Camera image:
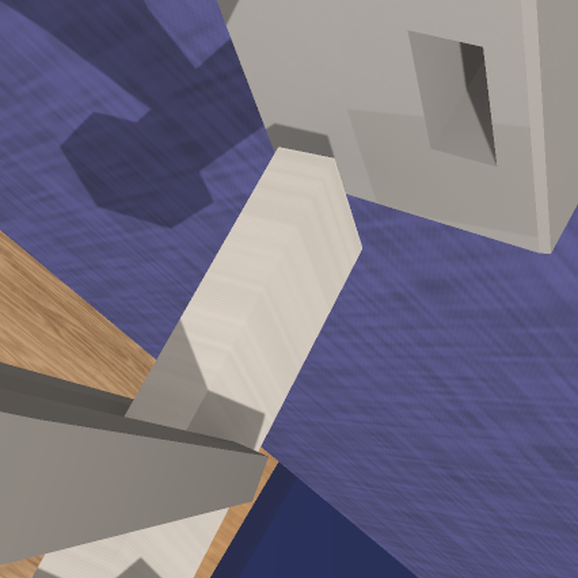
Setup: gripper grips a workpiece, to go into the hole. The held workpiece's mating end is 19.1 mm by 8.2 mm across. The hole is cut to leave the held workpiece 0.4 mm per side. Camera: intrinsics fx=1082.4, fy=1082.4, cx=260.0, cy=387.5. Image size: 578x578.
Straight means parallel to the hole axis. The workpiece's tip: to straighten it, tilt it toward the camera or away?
Toward, by 3.2°.

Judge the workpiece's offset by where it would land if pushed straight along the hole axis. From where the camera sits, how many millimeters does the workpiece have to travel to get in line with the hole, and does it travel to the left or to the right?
7.6 mm, to the right

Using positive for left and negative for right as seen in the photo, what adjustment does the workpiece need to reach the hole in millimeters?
-7.6 mm

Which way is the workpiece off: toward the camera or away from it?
Away from the camera, 24.0 mm.

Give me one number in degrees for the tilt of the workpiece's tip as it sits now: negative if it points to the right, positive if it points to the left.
+3.4°

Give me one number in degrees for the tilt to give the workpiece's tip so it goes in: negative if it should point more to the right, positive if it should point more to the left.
-3.4°

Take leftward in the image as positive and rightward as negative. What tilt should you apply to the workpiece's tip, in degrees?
-3.4°
